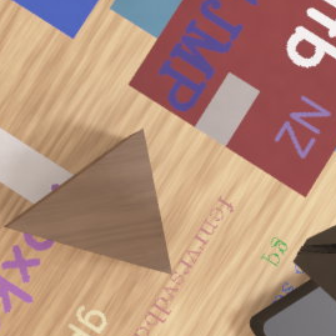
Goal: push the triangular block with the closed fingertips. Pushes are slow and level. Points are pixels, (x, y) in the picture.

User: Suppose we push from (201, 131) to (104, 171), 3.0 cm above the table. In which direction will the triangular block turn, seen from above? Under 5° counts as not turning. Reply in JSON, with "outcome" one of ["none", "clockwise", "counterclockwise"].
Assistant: {"outcome": "counterclockwise"}
